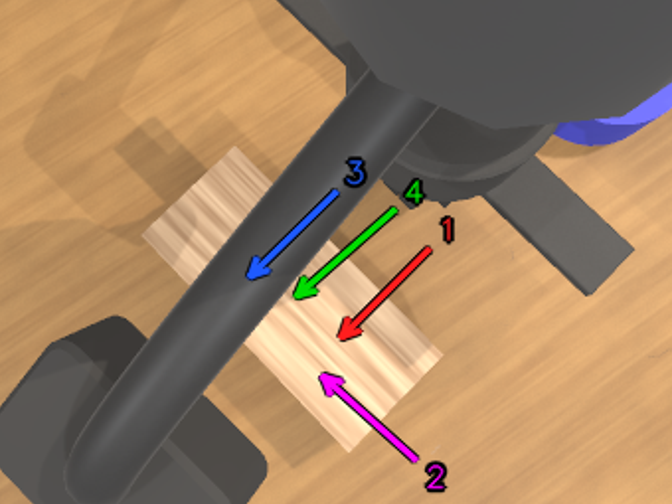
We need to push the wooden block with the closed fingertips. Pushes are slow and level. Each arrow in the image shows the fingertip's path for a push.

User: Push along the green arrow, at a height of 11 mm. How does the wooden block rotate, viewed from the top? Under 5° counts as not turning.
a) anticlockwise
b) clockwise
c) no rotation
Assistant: c
